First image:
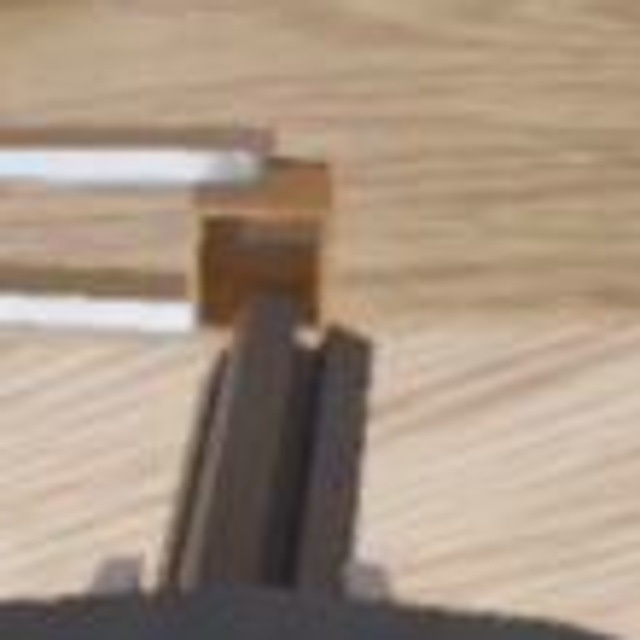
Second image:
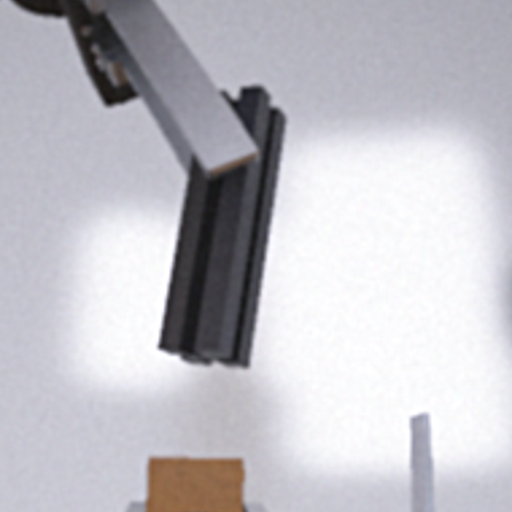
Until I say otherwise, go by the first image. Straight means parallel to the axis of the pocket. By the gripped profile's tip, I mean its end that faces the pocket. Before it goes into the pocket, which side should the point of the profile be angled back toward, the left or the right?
It should be angled back toward the left.
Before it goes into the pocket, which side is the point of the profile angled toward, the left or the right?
It's angled toward the right.
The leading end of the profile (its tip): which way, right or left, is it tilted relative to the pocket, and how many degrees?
Right, 6°
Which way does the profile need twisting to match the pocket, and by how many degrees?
Counterclockwise, 24°
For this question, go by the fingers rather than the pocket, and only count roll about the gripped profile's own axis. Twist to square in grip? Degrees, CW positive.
-24°
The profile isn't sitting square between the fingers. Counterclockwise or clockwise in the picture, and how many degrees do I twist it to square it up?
Counterclockwise, 24°
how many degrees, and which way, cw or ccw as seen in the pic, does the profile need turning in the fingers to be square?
24° ccw
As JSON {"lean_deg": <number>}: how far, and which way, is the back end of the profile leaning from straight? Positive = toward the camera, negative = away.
{"lean_deg": -8}
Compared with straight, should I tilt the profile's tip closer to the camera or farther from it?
Farther from the camera.
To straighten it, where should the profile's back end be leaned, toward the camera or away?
It should be leaned toward the camera.
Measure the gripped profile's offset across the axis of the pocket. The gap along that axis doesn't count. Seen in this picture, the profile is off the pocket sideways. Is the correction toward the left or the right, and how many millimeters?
Toward the left, 4.2 mm
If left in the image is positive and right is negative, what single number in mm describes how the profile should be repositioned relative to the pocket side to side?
+4.2 mm
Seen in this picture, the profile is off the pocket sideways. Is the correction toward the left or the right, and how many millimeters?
Toward the left, 4.2 mm
